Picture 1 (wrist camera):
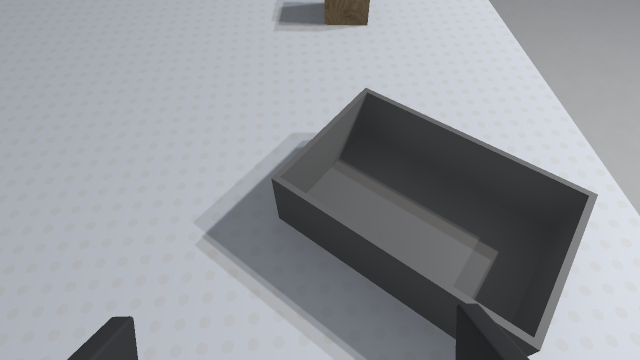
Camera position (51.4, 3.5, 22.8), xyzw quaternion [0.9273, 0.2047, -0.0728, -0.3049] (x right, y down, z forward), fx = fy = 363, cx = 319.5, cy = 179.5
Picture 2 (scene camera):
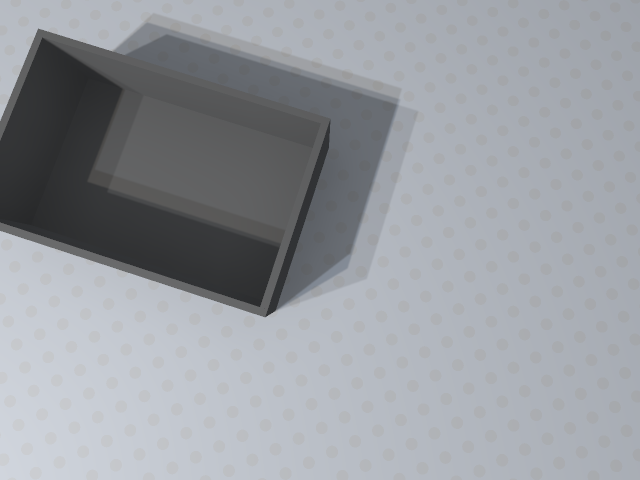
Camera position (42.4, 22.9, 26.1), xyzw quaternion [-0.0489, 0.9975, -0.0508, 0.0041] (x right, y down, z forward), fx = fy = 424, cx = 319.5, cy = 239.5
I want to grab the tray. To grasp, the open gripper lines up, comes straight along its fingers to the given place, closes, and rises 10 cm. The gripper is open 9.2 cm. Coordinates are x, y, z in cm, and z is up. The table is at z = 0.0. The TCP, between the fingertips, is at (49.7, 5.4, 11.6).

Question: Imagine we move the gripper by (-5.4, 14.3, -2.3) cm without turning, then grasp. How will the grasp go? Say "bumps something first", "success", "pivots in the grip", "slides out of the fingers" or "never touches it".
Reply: never touches it

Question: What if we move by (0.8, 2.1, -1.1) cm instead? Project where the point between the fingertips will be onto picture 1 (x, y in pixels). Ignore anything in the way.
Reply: (348, 298)

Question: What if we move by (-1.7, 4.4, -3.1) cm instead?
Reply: (312, 243)
